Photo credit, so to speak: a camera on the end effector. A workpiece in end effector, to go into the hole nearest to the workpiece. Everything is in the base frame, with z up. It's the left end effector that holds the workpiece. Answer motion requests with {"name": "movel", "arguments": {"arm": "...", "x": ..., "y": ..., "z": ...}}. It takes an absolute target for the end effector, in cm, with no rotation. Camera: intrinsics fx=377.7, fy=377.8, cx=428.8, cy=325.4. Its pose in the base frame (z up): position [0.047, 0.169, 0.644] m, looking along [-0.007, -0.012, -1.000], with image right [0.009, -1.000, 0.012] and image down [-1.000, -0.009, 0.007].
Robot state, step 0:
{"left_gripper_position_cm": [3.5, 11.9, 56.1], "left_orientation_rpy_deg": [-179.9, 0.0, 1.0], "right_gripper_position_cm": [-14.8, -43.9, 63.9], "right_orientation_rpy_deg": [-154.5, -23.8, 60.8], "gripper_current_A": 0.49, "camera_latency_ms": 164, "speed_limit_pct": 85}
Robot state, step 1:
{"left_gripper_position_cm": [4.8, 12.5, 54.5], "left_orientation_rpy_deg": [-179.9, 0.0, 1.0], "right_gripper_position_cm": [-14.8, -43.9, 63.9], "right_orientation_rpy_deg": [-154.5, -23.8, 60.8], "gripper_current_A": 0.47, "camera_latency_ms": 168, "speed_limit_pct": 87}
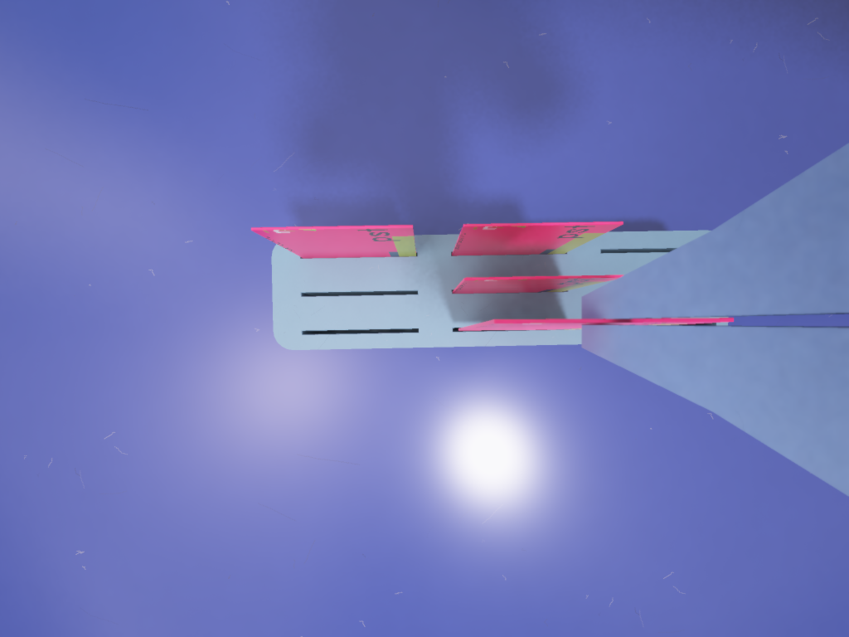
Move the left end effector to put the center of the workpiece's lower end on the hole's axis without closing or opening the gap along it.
{"name": "movel", "arguments": {"arm": "left", "x": 4.8, "y": 12.6, "z": 54.5}}
